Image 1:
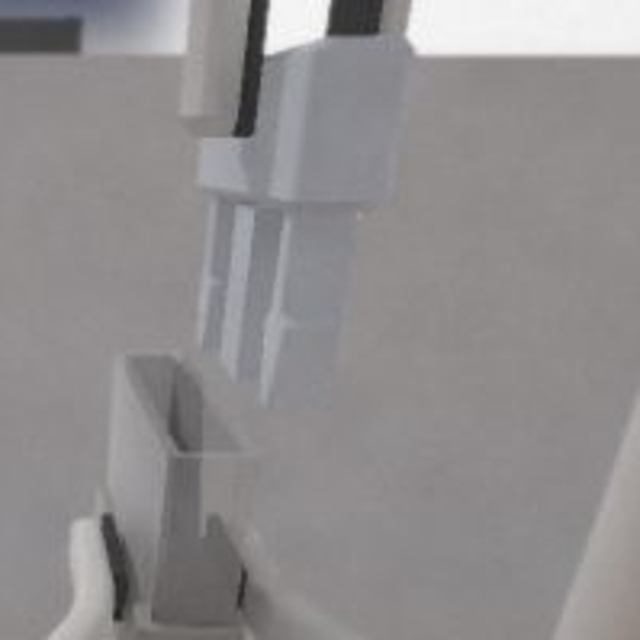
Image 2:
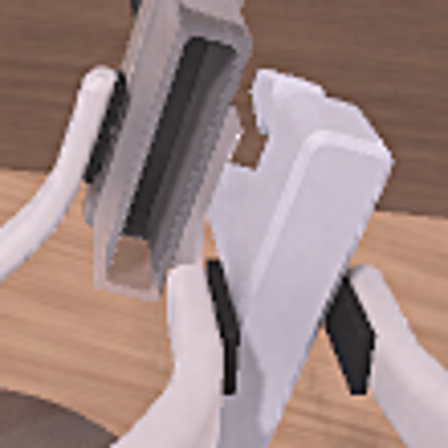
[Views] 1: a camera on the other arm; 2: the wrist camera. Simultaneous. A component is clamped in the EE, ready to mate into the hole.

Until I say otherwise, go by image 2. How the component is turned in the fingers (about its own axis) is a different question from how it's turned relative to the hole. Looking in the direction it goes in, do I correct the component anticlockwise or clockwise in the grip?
anticlockwise
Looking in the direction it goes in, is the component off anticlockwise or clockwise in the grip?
clockwise
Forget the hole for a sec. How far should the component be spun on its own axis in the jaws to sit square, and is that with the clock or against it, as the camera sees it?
15 degrees against the clock
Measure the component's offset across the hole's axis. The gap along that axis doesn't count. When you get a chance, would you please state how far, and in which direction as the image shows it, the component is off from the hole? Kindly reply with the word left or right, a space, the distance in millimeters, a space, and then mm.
right 8.9 mm
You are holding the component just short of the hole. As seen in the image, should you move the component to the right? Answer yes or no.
No
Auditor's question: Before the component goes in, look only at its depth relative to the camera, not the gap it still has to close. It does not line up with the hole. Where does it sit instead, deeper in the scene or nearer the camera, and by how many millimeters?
Deeper in the scene, 3.8 mm
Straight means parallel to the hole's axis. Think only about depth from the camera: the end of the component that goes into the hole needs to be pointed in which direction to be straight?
Toward the camera
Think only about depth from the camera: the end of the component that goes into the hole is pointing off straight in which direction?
Away from the camera
